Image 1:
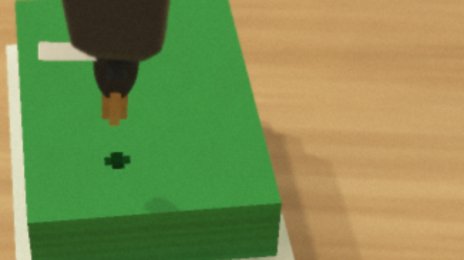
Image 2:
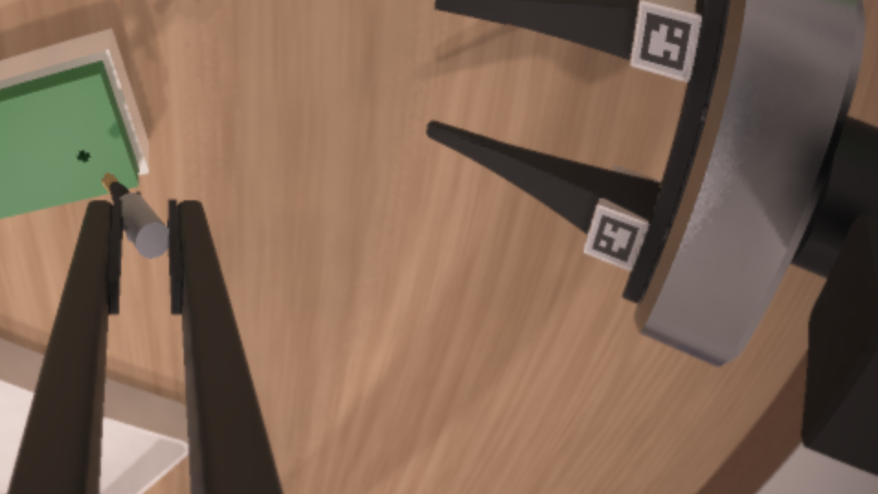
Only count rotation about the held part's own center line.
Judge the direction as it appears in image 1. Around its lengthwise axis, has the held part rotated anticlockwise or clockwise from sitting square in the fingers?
anticlockwise
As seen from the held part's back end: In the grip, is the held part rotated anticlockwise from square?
yes
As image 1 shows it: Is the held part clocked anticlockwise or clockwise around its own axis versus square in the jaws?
anticlockwise
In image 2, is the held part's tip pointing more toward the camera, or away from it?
away
